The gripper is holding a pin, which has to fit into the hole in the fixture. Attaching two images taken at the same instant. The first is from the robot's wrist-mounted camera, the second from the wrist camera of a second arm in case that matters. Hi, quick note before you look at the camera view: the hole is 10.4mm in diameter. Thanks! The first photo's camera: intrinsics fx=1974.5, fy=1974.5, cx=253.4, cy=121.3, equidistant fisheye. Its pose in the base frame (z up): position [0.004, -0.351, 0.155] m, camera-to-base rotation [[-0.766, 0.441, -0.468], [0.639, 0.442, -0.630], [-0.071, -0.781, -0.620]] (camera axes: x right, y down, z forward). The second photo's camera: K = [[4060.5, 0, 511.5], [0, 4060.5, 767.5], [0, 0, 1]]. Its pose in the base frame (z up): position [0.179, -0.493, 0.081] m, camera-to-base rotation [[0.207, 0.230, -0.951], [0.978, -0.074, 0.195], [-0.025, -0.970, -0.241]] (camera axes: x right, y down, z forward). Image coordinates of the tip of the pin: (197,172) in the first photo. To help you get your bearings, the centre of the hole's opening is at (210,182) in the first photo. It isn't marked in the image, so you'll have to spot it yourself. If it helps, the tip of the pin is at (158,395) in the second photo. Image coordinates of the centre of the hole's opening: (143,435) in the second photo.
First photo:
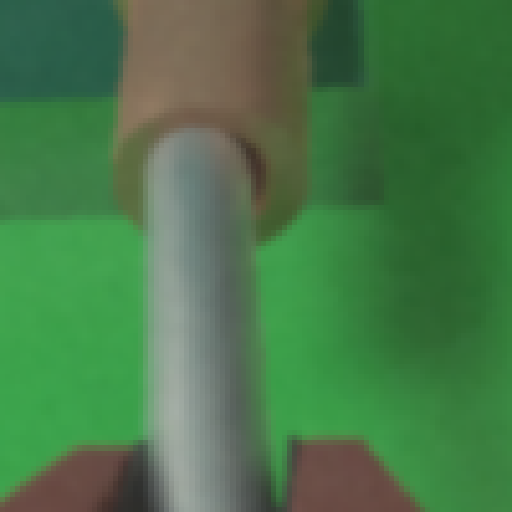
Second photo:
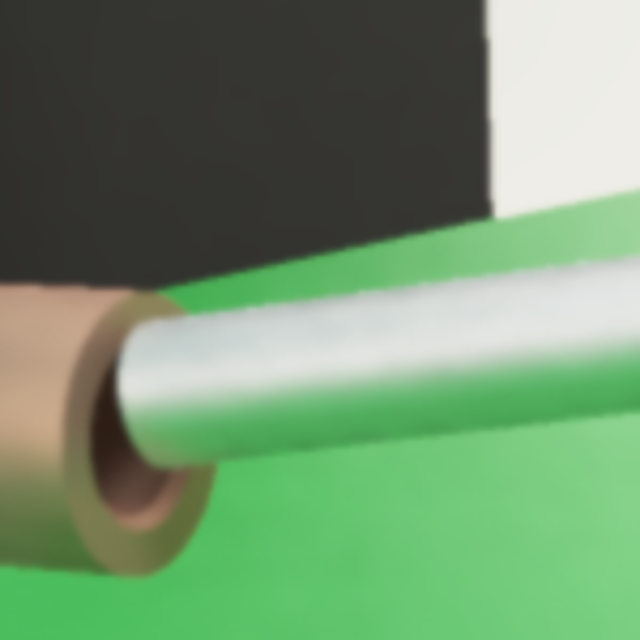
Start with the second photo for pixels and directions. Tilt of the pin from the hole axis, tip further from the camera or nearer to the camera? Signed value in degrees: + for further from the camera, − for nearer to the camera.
-3

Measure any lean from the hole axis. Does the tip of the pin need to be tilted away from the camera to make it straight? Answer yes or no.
yes

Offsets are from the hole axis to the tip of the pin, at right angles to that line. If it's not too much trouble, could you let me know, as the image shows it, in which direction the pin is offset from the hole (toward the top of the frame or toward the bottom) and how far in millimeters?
Toward the top of the frame, 2.6 mm

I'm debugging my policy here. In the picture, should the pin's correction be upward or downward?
Downward

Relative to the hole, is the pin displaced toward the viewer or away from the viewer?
Toward the viewer

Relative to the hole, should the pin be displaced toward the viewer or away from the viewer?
Away from the viewer

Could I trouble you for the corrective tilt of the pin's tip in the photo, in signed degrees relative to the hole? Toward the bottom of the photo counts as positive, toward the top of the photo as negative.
-9°
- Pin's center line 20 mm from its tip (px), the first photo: (203,299)
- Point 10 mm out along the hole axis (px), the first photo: (206,255)
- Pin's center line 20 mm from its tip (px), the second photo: (441,359)
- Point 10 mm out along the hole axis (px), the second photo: (277,444)
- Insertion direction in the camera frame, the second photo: [-0.88, -0.09, 0.47]
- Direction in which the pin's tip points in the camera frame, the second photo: [-0.90, 0.07, 0.44]
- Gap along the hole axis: 1.9 mm
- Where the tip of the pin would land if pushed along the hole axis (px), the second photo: (133,393)
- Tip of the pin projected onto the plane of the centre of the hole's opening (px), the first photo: (198,158)
